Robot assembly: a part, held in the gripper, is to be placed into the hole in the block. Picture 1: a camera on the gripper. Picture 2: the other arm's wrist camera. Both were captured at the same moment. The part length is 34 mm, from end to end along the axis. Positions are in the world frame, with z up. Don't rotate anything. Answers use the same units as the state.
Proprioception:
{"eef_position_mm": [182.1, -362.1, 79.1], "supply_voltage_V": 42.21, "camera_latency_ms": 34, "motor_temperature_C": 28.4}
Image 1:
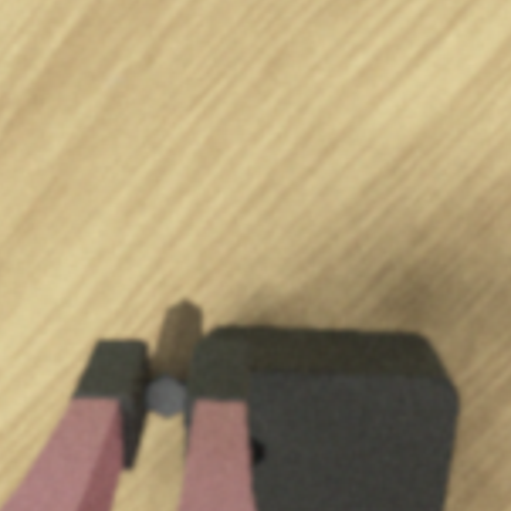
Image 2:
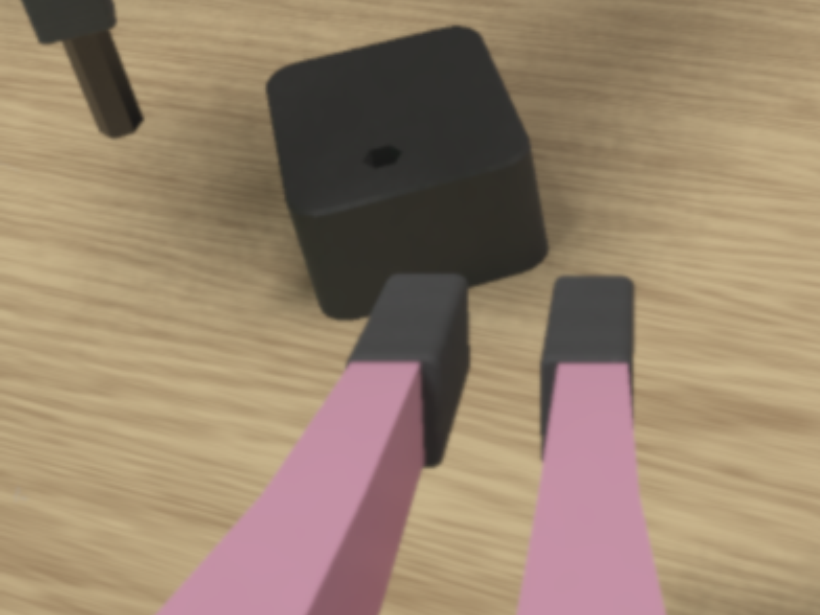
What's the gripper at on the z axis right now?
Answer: 79.1 mm

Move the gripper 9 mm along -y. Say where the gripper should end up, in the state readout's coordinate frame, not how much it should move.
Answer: [182.1, -371.1, 79.1]

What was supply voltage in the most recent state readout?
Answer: 42.21 V

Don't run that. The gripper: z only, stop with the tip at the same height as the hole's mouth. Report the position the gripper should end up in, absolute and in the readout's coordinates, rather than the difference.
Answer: [182.1, -362.1, 51.5]
